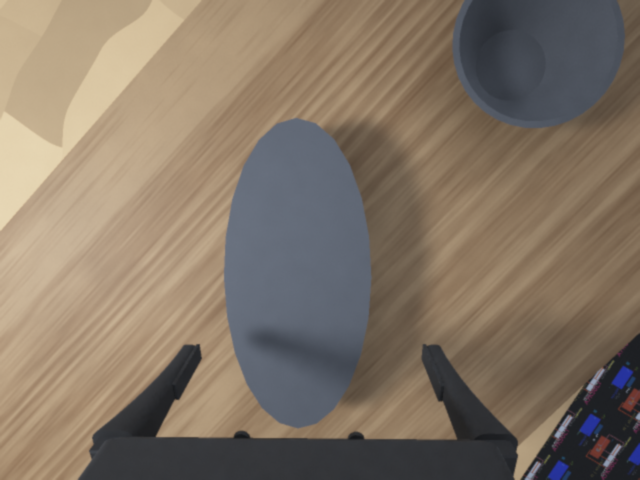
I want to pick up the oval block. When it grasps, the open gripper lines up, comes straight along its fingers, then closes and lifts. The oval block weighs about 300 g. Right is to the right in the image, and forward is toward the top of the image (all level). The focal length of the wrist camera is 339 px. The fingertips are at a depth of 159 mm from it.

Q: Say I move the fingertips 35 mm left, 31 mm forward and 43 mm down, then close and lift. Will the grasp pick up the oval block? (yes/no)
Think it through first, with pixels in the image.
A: Open fingertips: (169, 271) and (342, 270)
Their height above the table: 12 mm
Way in: a finger hits the oval block at (346, 292).
Answer: no

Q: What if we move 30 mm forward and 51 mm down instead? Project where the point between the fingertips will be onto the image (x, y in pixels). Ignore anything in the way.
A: (315, 270)

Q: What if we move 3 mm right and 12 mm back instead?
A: (317, 375)

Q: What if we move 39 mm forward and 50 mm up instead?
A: (300, 290)

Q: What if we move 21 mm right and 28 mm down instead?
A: (351, 331)

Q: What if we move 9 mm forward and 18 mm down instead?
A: (312, 320)

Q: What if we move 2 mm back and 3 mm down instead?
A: (310, 353)
